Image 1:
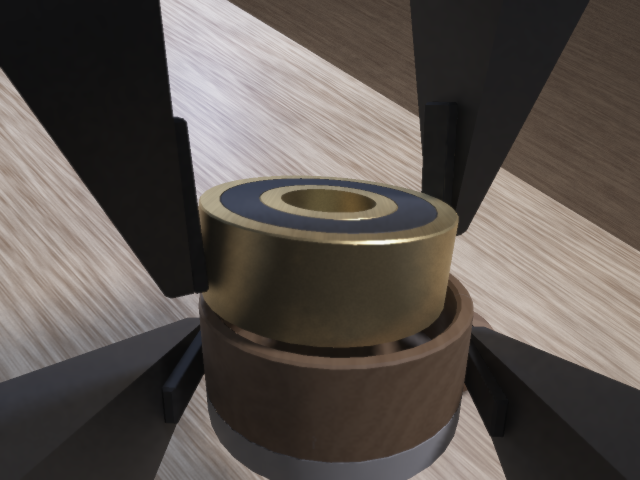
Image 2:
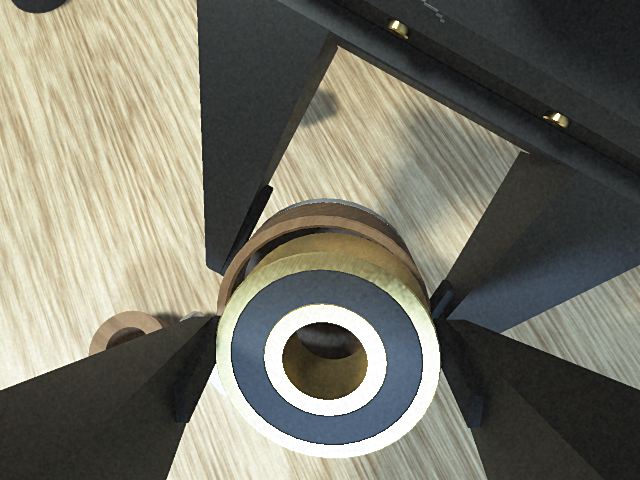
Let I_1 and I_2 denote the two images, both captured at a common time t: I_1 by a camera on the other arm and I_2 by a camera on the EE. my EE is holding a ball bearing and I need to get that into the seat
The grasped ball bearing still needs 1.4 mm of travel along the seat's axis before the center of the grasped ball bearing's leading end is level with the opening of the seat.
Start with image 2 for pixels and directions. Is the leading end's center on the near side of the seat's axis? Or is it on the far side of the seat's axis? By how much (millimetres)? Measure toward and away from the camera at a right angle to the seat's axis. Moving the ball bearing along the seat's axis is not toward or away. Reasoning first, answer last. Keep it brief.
Image 2: leading end at [331, 326], seat at [322, 321]
Image 1: leading end at [322, 280], seat at [334, 285]
Let g be the gap along the axis, d the offset away from image 2's camera, and s the offset to the right in image 2
s ≈ 2.4 mm
In image 2 it looks 0.9 mm out along the axis: 0.44 g + 0.9 d - 0.02 s = 0.9
In image 1 it looks 1.0 mm out along the axis: 0.9 g + 0.4 d - 0.17 s = 1.0
Solving: g = 1.4 mm, d = 0.4 mm
=> Far side, 0.4 mm
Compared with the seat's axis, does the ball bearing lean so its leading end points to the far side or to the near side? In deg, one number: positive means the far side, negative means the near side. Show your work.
If it were straight, the ball bearing would be seen about 27° from end-on
It's seen about 26° from end-on
Its back end leans 27 - 26 = 1° to the near side, so its leading end points to the far side
=> 1
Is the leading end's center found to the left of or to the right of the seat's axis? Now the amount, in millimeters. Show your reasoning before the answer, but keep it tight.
Leading end at [331, 326], seat at [322, 321]
Gap along the axis ≈ 1.4 mm
Pushed straight in, it lands at [331, 323]
Its miss has a component of 9.9 px right
Scale that way ≈ 4.1 px/mm
Offset = 9.9 / 4.1 = 2.4 mm
=> Right, 2.4 mm
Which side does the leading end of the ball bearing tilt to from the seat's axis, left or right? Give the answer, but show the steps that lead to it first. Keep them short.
Leading end at [331, 326]
10 mm back along its center line: [327, 346]
If it were straight, that would be at [329, 347]
The difference has a component of 2.4 px left
At about 4.58 px/mm, that's 2.4 / 4.58 = 0.5 mm
Its back end leans asin(0.5 / 10) = 3° that way, so its leading end points right
=> Right
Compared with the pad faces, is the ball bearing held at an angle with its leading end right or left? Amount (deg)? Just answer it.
Right, 5°
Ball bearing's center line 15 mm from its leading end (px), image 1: [328, 206]
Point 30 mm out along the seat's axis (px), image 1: [338, 131]
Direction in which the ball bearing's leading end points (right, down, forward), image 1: [-0.06, 0.95, 0.31]
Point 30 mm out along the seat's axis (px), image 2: [312, 397]
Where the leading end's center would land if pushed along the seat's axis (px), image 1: [322, 286]
